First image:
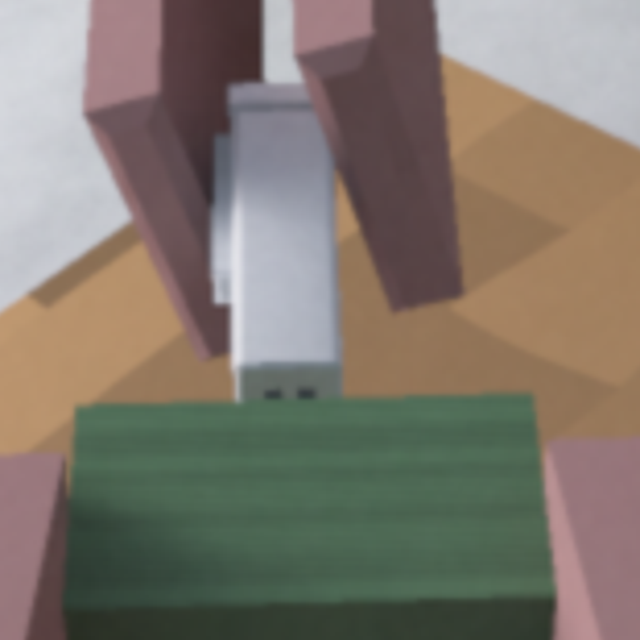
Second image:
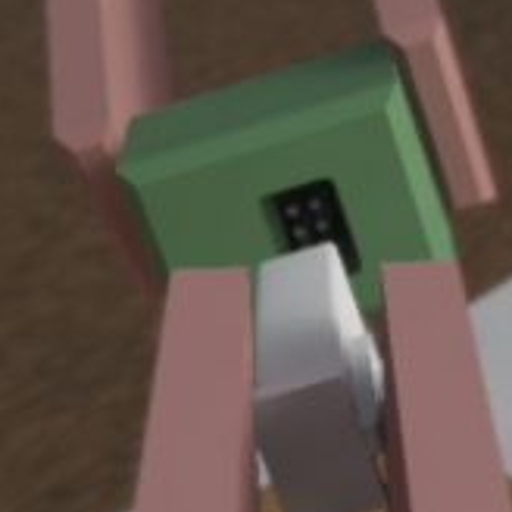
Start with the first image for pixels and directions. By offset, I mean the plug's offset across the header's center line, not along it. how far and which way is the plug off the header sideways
0.7 mm right

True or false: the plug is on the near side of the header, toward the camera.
False
